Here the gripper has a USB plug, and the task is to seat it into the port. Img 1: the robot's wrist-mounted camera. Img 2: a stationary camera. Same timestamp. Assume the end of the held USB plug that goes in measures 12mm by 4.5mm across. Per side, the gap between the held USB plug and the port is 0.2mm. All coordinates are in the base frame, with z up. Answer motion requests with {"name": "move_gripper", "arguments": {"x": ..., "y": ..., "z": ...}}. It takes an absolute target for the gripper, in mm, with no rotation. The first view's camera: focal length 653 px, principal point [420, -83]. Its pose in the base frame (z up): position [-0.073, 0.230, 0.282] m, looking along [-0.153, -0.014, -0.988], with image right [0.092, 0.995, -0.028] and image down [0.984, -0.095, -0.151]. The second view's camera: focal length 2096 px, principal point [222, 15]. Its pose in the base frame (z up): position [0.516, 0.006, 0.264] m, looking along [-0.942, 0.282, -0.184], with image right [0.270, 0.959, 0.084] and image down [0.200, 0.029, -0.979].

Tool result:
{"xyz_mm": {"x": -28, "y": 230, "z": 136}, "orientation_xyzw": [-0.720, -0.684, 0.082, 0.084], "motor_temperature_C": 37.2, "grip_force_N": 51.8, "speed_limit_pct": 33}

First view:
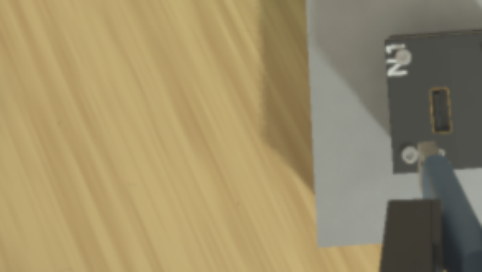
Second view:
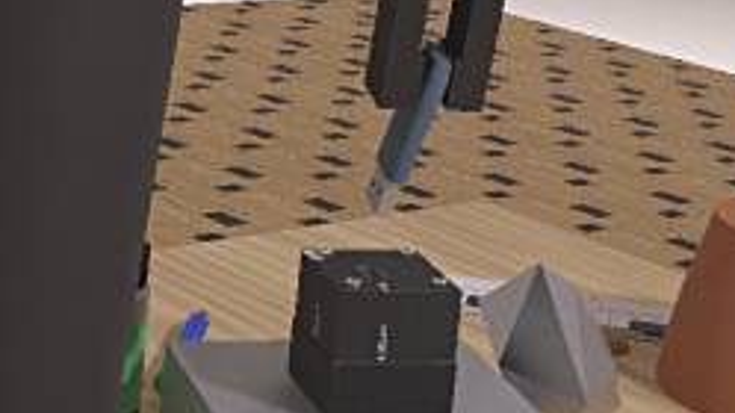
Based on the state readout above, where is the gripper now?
{"x": -28, "y": 230, "z": 136}
